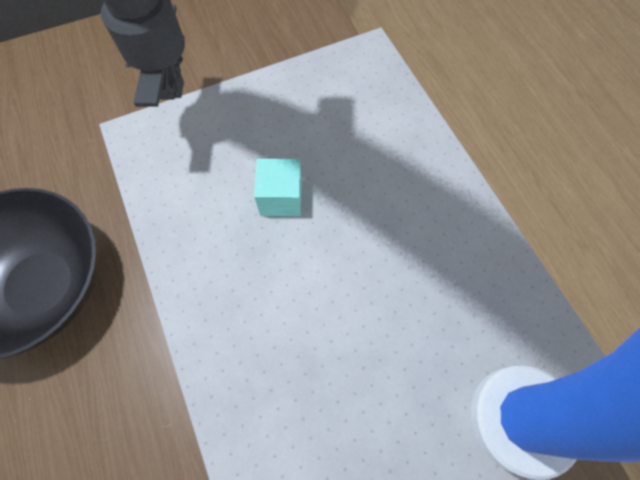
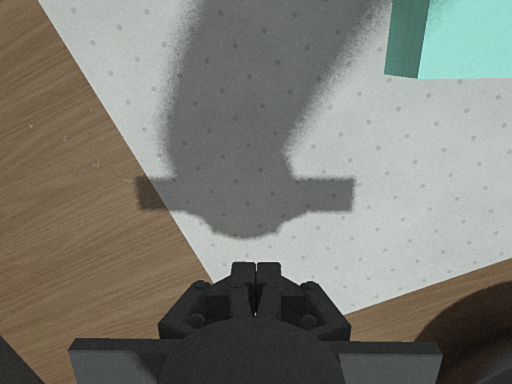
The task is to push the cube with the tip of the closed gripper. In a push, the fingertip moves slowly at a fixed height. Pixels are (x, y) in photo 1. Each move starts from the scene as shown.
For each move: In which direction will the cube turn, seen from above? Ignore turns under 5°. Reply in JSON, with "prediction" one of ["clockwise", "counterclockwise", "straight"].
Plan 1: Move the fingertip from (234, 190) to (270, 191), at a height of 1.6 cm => {"prediction": "straight"}
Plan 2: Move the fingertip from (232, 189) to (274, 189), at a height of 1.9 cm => {"prediction": "straight"}
